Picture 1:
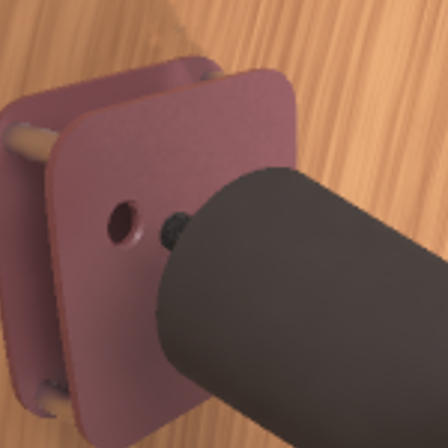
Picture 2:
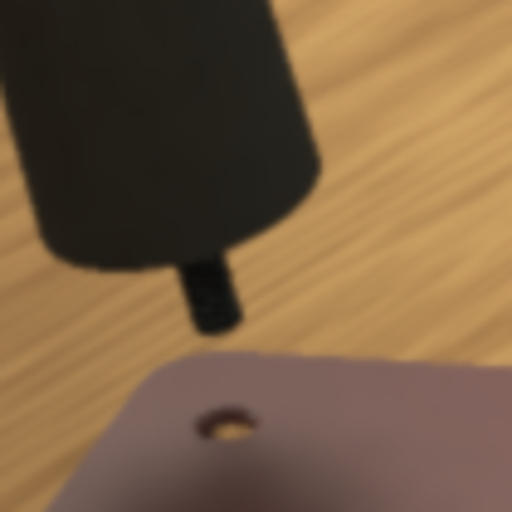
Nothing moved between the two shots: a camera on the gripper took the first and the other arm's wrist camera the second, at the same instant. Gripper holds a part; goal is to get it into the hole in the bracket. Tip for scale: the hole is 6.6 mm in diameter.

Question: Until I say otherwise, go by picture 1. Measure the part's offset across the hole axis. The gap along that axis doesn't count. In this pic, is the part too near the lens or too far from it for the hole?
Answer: Too near

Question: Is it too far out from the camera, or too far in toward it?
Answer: Too far in toward the camera, 1.4 mm.

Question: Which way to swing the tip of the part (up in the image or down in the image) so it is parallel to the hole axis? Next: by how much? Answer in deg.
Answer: Down, 11 degrees

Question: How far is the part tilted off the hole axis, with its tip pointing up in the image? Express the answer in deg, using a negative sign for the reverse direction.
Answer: +11

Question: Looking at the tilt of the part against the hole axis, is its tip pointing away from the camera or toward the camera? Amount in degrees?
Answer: Away, 2 degrees
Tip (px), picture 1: (174, 229)
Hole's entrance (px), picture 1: (126, 225)
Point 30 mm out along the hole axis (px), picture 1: (269, 272)
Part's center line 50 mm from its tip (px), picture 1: (430, 391)
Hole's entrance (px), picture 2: (226, 423)
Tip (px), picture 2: (219, 323)
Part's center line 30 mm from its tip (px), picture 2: (149, 91)
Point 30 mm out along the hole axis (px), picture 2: (202, 180)
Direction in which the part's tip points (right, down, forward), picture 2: [0.19, 0.85, 0.49]
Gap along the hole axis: 11.7 mm
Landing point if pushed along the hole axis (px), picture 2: (228, 414)
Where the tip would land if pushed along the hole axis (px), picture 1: (123, 213)
